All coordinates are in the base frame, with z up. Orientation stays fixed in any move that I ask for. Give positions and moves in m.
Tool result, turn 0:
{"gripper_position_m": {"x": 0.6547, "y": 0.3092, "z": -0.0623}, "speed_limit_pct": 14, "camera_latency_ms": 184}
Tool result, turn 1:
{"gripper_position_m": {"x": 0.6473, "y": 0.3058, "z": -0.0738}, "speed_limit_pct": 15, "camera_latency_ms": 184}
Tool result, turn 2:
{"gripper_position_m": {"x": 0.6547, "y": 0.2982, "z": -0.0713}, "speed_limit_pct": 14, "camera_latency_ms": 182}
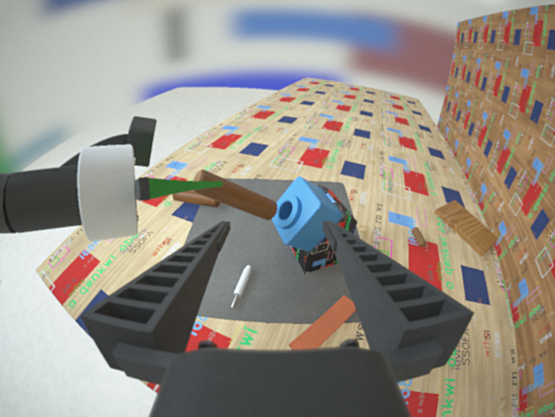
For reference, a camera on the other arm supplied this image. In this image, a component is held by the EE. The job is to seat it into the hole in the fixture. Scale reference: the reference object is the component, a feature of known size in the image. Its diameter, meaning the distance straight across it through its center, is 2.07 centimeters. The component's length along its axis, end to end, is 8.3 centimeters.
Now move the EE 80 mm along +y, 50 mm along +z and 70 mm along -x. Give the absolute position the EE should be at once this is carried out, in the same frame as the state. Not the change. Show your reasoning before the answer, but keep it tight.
Now at {"x": 0.6547, "y": 0.2982, "z": -0.0713}
Move by {"x": -0.0700, "y": 0.0800, "z": 0.0500}
x: 0.6547 - 0.0700 = 0.5847
y: 0.2982 + 0.0800 = 0.3782
z: -0.0713 + 0.0500 = -0.0213
Answer: {"x": 0.5847, "y": 0.3782, "z": -0.0213}
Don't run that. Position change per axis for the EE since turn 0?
{"x": 0.0000, "y": -0.0110, "z": -0.0090}
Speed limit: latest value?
14%
